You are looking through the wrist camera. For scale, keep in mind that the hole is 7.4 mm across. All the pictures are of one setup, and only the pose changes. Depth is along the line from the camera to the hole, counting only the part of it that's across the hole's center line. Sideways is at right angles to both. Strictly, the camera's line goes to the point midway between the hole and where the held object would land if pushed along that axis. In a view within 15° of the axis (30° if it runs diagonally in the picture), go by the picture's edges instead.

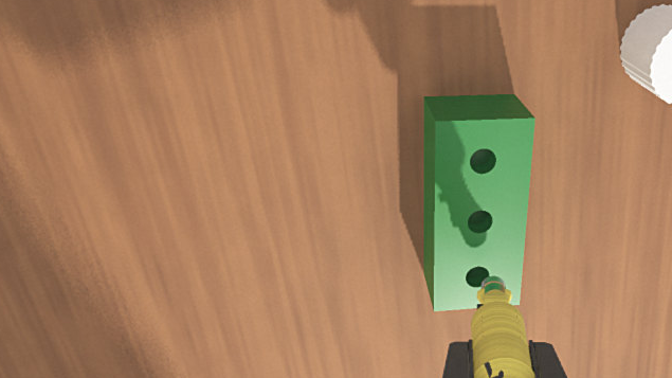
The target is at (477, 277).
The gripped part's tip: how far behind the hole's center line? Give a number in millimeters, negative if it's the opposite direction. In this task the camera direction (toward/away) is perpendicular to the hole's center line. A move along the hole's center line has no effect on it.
-1.7

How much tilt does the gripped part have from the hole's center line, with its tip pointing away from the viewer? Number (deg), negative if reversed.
7

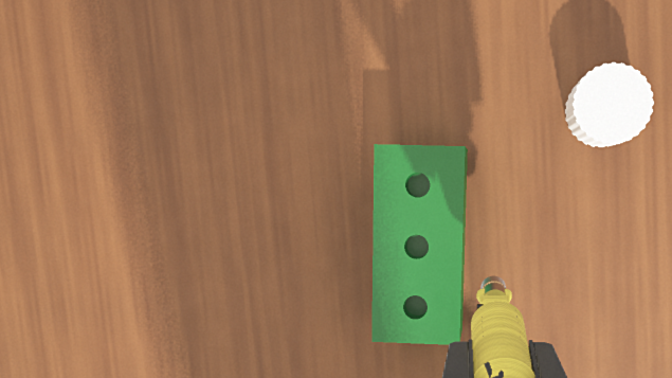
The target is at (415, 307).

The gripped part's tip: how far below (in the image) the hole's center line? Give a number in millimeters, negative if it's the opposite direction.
-8.5

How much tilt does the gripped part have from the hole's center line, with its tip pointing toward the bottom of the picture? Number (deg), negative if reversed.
-19

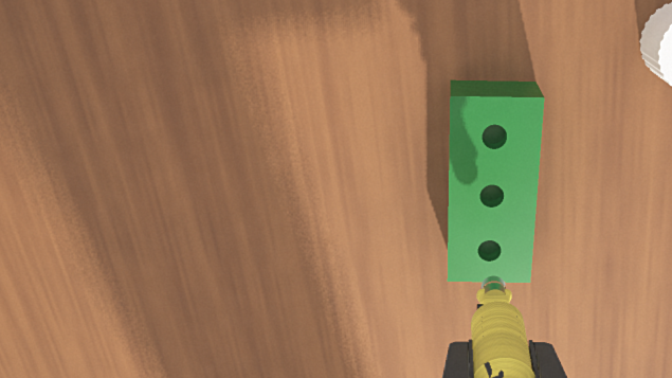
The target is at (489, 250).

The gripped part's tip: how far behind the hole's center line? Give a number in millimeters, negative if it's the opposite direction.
0.0

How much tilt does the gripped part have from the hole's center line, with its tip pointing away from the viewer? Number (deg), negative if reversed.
0

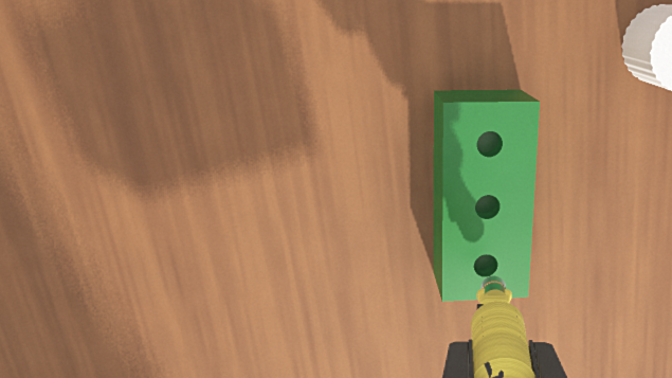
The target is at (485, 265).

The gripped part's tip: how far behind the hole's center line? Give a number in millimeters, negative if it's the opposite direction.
1.2

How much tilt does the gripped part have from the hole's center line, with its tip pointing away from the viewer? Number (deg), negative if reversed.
0

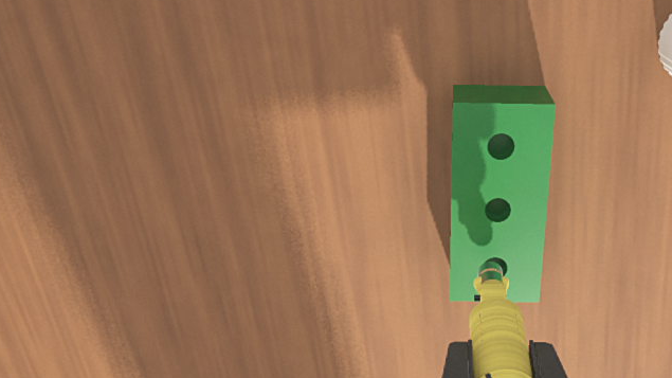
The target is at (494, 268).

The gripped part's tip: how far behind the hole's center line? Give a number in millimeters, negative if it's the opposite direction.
-3.3

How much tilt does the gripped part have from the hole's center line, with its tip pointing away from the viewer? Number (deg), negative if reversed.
-9

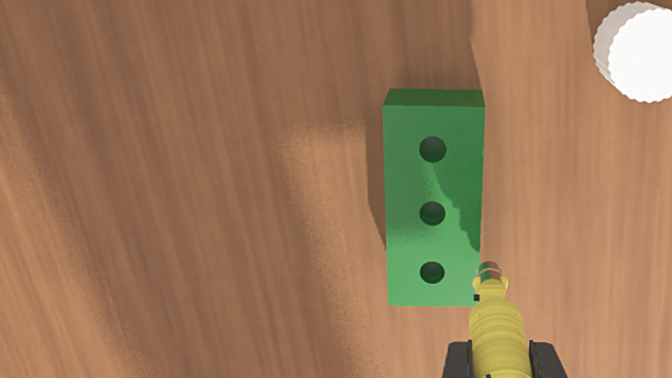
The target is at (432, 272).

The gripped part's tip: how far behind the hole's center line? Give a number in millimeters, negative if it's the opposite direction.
-3.4

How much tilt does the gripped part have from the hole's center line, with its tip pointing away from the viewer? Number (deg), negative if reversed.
-10

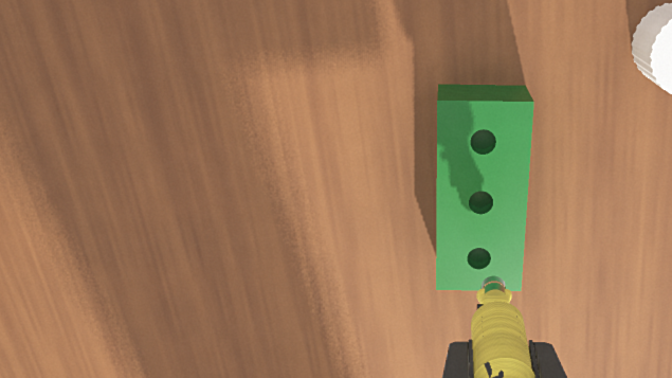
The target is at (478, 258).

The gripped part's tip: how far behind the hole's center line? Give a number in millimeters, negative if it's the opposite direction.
0.5

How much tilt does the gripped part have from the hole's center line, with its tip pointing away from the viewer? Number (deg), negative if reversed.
0

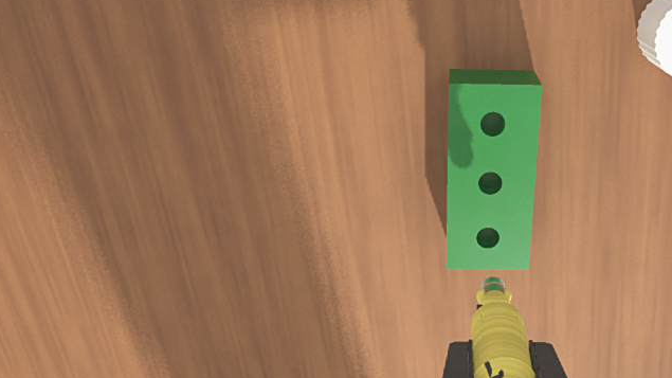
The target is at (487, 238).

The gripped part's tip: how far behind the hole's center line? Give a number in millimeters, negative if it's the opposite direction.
3.1

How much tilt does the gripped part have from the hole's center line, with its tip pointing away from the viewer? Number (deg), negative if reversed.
0
